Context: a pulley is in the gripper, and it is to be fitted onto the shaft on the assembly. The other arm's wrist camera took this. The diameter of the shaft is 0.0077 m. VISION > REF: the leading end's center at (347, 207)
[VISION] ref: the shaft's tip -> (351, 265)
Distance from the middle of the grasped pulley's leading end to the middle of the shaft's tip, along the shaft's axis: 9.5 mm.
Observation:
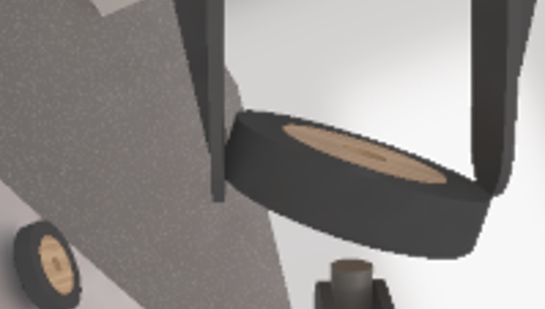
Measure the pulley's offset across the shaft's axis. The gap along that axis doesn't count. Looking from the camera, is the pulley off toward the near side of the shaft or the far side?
Far side
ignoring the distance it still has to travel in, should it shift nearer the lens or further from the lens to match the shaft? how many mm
nearer the lens, 3.7 mm
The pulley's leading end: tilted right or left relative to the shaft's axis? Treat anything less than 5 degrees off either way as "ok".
Left
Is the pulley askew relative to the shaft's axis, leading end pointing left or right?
Left
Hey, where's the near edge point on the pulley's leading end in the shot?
(347, 242)
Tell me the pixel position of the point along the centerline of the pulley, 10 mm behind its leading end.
(364, 154)
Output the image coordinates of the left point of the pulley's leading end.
(220, 166)
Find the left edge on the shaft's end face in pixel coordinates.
(329, 264)
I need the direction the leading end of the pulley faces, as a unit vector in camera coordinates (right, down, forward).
[-0.29, 0.95, 0.14]
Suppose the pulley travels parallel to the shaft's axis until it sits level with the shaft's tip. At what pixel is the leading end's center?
(346, 258)
